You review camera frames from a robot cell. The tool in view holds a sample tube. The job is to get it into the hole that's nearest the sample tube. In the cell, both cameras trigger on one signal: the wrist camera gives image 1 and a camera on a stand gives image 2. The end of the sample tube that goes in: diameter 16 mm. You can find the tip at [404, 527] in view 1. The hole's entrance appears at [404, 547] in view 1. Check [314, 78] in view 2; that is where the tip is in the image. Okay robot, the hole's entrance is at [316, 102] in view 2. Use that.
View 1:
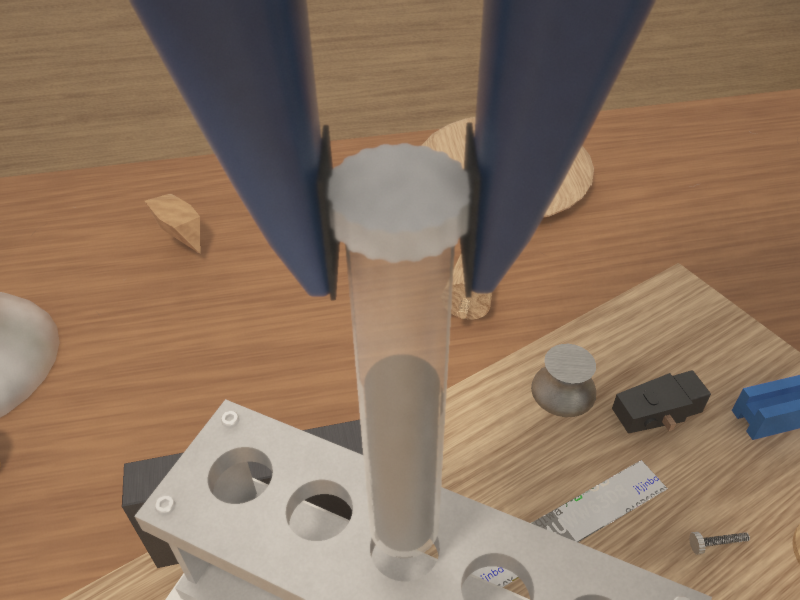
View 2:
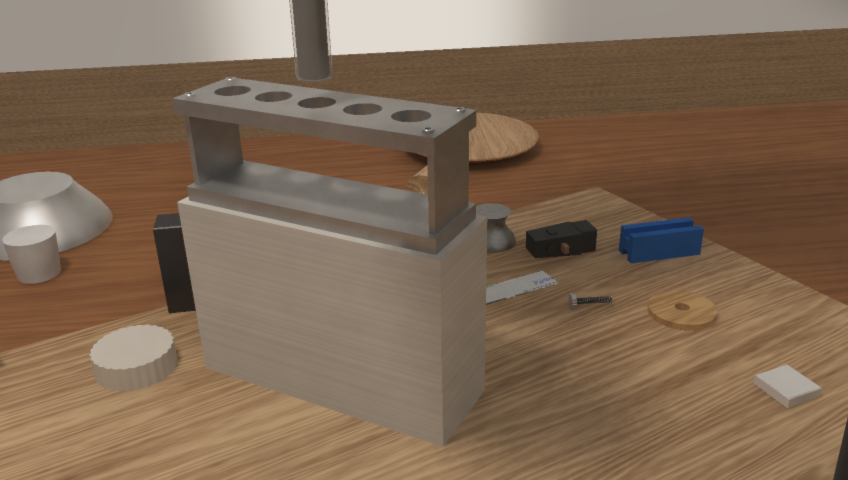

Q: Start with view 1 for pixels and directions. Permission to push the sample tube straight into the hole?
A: Yes. It's lined up and straight, so slide it straight in.
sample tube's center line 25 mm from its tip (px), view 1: [403, 469]
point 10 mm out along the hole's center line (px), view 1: [404, 527]
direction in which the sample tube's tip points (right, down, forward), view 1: [0.01, 0.70, 0.72]
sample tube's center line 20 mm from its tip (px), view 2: [310, 31]
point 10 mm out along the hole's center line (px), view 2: [315, 80]
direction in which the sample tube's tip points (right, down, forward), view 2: [0.02, 0.90, 0.44]
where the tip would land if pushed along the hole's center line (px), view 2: [316, 102]
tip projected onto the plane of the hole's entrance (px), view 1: [404, 549]
